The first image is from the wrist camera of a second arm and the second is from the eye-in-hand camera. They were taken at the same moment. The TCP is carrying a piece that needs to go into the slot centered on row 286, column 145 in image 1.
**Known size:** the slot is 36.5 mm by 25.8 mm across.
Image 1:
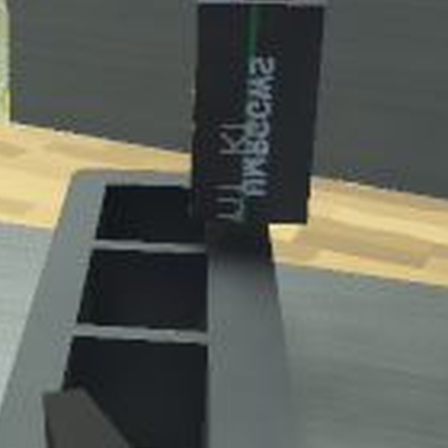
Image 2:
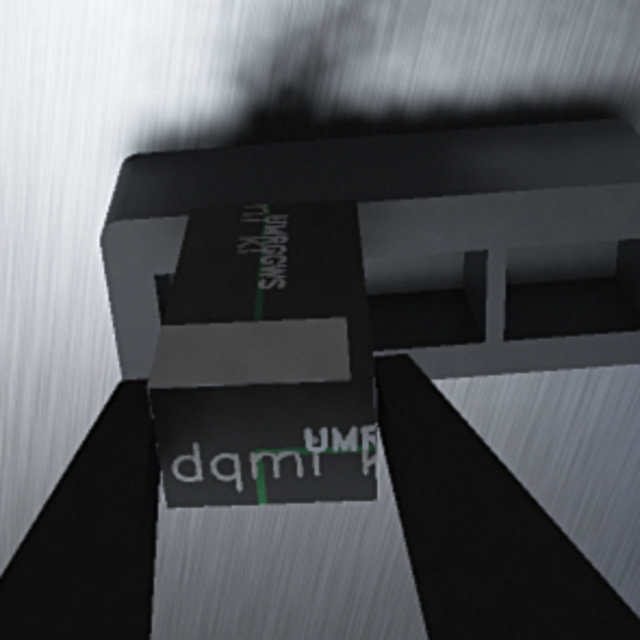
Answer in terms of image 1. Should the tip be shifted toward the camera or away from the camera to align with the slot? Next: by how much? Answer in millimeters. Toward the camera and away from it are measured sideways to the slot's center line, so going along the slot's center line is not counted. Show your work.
Image 1: tip at (244,196), slot at (145,286)
Image 2: tip at (277,253), slot at (410,303)
Let g be the gap along the axis, d the offset away from image 1's camera, and s the offset to the right in image 1
s ≈ 20.4 mm
In image 1 it looks 21.5 mm out along the axis: 0.9 g + 0.44 d - 0.02 s = 21.5
In image 2 it looks -24.7 mm across the axis (right is positive): -0.97 d + 0.25 s = -24.7
Solving: g = 9.3 mm, d = 30.7 mm
Answer: 30.7 mm toward
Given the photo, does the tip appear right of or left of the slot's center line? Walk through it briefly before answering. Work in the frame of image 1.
Tip at (244,196), slot at (145,286)
Gap along the axis ≈ 9.2 mm
Pushed straight in, it lands at (242,233)
Its miss has a component of 93.5 px right
Scale that way ≈ 4.59 px/mm
Offset = 93.5 / 4.59 = 20.4 mm
Answer: Right
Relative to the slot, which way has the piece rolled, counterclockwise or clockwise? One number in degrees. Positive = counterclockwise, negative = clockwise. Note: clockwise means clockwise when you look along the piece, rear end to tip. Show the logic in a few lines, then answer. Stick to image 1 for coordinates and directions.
Across its tip, its midline runs from (189,194) to (300,198)
Matched to the slot, that would run from (189,194) to (300,198)
So it's rolled about 0°
Answer: 0
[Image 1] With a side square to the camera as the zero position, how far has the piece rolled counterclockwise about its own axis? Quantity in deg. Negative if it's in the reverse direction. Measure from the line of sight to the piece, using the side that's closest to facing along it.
+3
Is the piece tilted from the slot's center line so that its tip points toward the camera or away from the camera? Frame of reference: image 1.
Toward
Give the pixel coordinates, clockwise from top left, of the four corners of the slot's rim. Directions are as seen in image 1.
(92,247), (207,253), (208,332), (75,324)
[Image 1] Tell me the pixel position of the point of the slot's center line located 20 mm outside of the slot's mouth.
(148,198)
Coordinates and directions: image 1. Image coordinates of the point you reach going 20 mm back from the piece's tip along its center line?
(249,111)
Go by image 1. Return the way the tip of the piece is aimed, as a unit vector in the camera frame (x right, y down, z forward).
[0.01, 0.95, 0.33]
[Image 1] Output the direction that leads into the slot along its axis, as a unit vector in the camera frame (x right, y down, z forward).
[0.02, 0.92, 0.38]
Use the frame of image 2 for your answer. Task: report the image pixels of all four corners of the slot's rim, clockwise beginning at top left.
(331,261), (487,249), (485,343), (335,354)
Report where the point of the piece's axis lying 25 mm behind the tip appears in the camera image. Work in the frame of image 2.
(273,315)
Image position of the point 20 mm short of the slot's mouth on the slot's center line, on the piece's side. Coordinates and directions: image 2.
(424,350)
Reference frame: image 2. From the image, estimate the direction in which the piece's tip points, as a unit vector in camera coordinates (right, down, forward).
[0.01, -0.43, 0.90]
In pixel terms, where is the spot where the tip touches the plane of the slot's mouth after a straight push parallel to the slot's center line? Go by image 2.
(276,234)
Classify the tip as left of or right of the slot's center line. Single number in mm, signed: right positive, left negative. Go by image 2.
-27.6
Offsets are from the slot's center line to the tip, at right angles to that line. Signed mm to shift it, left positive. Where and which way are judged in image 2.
-27.6 mm
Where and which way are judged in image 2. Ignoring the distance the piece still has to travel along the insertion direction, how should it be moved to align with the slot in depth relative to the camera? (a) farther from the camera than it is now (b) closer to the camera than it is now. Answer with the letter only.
a
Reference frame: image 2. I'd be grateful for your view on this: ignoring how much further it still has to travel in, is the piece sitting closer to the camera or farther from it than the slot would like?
closer
